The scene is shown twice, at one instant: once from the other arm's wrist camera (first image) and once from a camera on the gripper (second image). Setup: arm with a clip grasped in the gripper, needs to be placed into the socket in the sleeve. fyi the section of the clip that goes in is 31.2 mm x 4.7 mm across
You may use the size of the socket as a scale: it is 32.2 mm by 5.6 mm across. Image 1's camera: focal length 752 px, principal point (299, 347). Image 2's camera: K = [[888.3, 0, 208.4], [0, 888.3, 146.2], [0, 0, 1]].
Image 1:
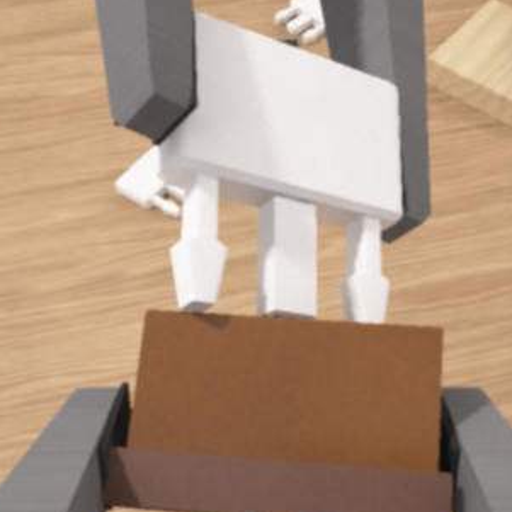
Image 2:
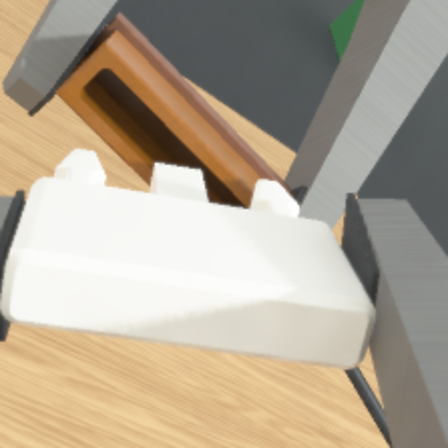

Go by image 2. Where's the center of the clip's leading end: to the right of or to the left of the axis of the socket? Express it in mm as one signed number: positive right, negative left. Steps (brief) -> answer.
Leading end at (174, 181), socket at (176, 164)
Gap along the axis ≈ 1.2 mm
Pushed straight in, it lands at (174, 179)
Its miss has a component of 1.4 px left
Scale that way ≈ 7.41 px/mm
Offset = 1.4 / 7.41 = 0.2 mm
Final answer: -0.2
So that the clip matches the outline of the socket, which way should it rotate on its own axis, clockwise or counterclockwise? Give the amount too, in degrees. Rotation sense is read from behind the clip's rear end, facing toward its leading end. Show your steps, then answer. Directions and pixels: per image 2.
Across its leading end, its midline runs from (70, 164) to (276, 198)
Matched to the socket, that would run from (99, 109) to (245, 249)
So it's rolled about 35° counterclockwise
Final answer: 35 deg clockwise
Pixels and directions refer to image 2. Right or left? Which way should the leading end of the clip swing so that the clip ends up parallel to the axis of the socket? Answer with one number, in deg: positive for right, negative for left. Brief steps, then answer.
Leading end at (174, 181)
30 mm back along its center line: (187, 277)
If it were straight, that would be at (169, 260)
The difference has a component of 17.4 px right
At about 9.87 px/mm, that's 17.4 / 9.87 = 1.8 mm
Its rear end leans asin(1.8 / 30) = 3° that way, so its leading end points left
Final answer: 3
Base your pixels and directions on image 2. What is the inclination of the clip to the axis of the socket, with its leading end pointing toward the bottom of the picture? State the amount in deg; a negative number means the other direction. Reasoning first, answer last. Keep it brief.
Leading end at (174, 181)
30 mm back along its center line: (187, 277)
If it were straight, that would be at (169, 260)
The difference has a component of 17.4 px toward the bottom of the picture
At about 9.3 px/mm, that's 17.4 / 9.3 = 1.9 mm
Its rear end leans asin(1.9 / 30) = 4° that way, so its leading end points toward the top of the picture
Final answer: -4
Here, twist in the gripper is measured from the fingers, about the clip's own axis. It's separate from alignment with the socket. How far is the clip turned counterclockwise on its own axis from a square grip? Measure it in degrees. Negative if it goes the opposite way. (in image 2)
-10
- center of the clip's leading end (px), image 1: (286, 320)
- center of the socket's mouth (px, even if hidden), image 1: (295, 327)
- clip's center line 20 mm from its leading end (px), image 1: (286, 178)
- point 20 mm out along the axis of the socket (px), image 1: (308, 182)
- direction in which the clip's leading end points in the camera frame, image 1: [0.00, 0.97, -0.24]
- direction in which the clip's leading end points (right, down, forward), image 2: [-0.08, -0.29, 0.95]
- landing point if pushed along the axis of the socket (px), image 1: (285, 329)
